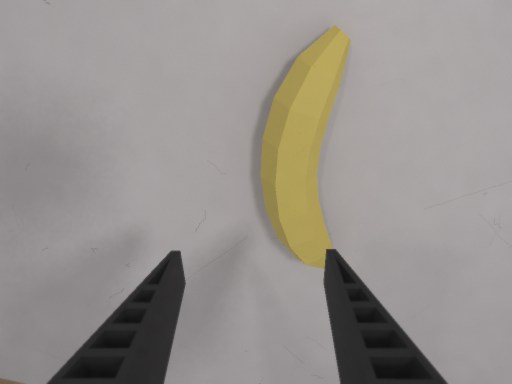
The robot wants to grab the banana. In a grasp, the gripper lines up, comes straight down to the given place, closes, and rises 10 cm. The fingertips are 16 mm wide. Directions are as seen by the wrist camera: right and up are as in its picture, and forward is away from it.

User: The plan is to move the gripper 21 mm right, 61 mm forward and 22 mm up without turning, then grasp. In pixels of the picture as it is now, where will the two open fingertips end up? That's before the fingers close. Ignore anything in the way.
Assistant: (244, 203) and (341, 202)

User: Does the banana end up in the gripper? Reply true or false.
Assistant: true

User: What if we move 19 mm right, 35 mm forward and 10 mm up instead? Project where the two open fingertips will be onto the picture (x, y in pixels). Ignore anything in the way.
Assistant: (240, 231) and (352, 230)

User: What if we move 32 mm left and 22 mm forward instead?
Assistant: (119, 256) and (240, 255)

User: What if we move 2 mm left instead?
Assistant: (177, 268) and (318, 267)

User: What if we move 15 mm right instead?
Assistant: (223, 267) and (365, 266)
